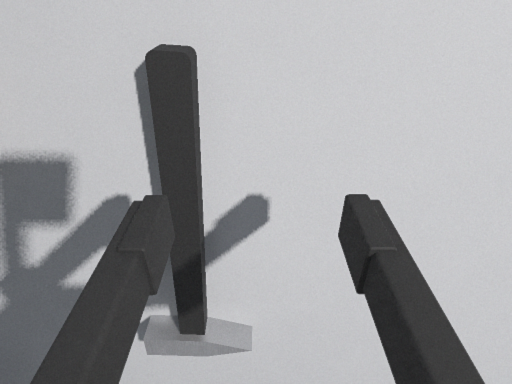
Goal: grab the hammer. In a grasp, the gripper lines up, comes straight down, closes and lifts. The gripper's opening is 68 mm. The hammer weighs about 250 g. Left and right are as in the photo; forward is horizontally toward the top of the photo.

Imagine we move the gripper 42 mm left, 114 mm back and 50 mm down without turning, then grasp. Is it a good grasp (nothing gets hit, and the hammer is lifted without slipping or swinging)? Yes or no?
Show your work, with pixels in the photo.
Open fingertips: [153, 296] and [245, 296]
Their height above the table: 4 mm
Way in: clear.
The fingers overlap it by 11 mm from their tips.
Width at the pads: 20 mm
Once gripped, the pads press on it head-on.
Weight: about 250 g
Center of mass: [190, 323], 25 mm horizontally from the middle of where it's gripped
The pads can hold that.
Answer: Yes

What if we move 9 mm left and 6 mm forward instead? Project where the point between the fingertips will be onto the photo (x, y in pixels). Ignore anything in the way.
[232, 205]
